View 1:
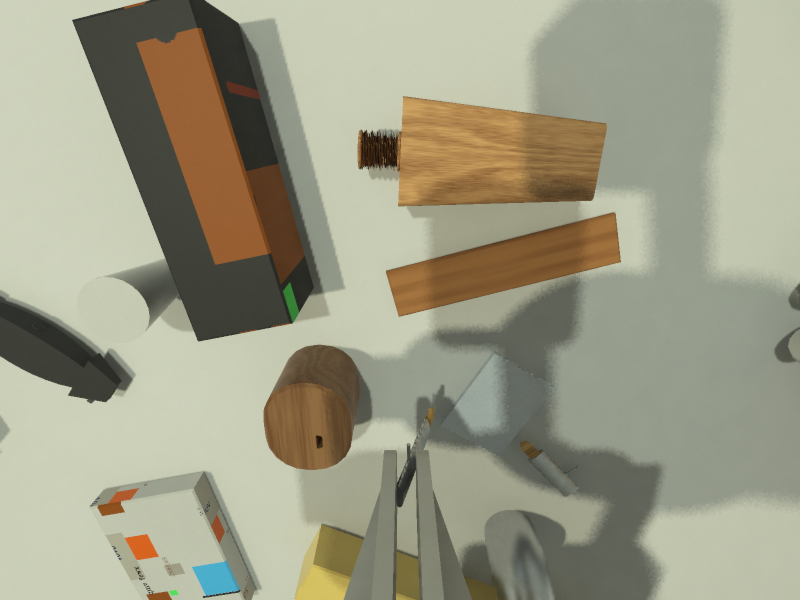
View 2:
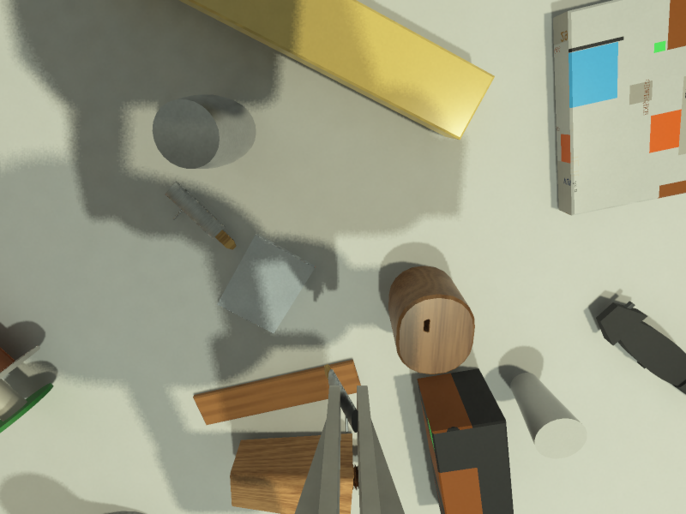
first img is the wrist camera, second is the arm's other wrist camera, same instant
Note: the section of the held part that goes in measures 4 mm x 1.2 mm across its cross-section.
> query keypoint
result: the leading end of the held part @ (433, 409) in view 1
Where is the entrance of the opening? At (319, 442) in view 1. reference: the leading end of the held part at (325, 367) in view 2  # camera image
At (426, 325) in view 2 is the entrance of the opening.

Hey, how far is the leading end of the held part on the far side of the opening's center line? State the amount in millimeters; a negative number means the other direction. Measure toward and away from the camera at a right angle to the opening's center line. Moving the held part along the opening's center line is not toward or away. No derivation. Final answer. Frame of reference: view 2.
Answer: +8.7

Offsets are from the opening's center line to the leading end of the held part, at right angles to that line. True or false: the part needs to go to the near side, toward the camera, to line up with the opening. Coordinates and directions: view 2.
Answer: True

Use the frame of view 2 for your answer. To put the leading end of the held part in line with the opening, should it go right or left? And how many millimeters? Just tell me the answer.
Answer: 33.4 mm right

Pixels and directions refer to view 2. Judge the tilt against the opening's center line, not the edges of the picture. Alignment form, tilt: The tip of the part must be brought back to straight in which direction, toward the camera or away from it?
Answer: The tip must be brought back 5.4° toward the camera.

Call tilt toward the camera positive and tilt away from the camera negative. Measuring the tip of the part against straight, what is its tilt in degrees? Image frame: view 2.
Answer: -5.4°

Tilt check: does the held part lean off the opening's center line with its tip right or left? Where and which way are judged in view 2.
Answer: left
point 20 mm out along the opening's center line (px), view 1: (305, 494)
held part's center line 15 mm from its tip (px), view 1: (417, 450)
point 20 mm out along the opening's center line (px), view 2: (441, 363)
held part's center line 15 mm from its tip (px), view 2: (339, 391)
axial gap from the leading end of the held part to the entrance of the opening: 3.4 mm
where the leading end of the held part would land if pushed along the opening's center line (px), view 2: (325, 361)
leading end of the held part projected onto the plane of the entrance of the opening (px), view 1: (432, 402)
